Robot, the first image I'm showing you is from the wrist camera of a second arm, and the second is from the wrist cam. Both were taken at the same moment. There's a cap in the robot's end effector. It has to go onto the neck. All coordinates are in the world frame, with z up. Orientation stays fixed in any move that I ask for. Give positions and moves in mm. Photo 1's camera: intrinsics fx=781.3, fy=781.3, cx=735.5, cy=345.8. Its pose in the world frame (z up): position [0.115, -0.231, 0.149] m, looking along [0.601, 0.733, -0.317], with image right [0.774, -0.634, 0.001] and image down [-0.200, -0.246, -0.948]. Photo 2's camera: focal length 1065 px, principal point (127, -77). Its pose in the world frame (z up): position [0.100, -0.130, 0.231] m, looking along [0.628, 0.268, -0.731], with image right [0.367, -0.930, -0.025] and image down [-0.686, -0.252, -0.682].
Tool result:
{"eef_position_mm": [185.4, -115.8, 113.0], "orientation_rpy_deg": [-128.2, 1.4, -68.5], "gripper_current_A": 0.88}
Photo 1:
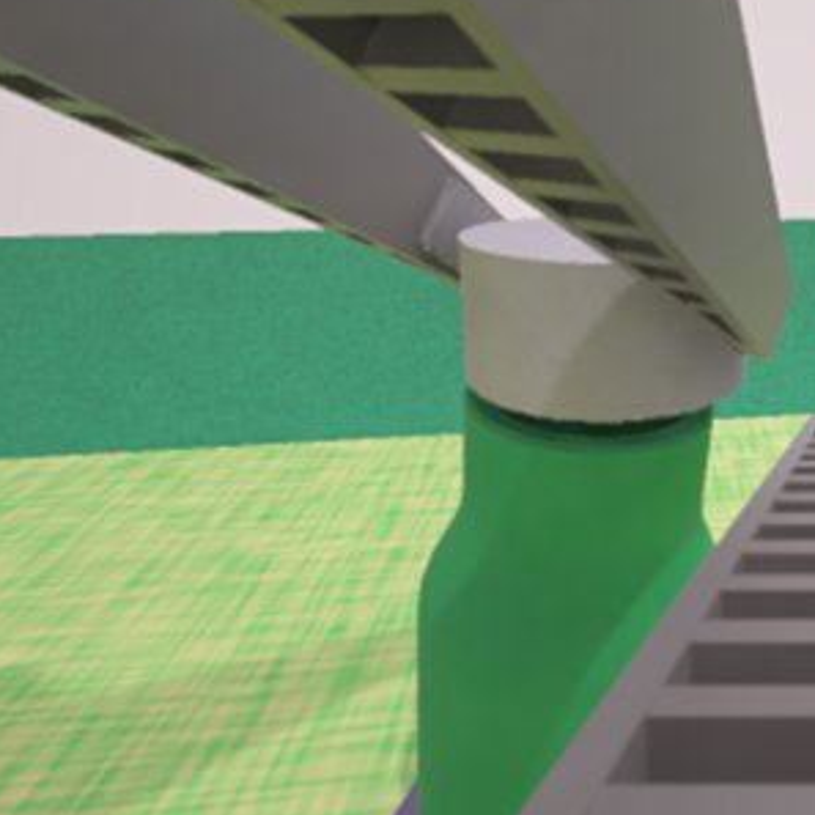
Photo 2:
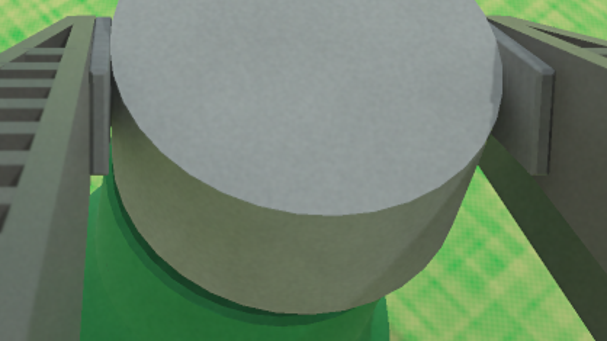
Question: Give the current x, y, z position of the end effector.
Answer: [185.4, -115.8, 113.0]
